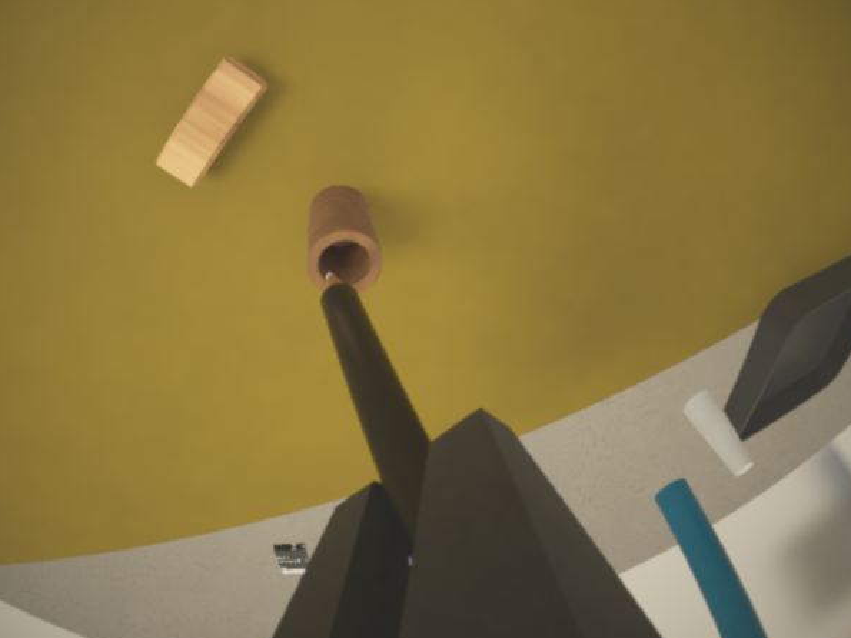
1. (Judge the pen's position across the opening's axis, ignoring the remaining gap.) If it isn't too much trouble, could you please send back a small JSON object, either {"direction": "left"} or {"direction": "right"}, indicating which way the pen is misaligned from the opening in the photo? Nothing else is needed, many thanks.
{"direction": "left"}
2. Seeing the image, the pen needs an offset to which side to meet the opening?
The right
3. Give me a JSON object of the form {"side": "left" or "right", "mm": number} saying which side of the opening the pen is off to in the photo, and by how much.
{"side": "left", "mm": 4}
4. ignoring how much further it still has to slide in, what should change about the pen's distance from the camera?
make it farther
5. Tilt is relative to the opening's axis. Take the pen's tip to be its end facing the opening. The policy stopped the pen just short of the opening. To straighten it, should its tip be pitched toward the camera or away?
Its tip should be pitched toward the camera.
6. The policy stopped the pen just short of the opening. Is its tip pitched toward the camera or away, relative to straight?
Its tip is pitched away from the camera.
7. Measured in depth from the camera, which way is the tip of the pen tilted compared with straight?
Away from the camera
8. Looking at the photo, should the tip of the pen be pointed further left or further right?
It should be pointed further right.
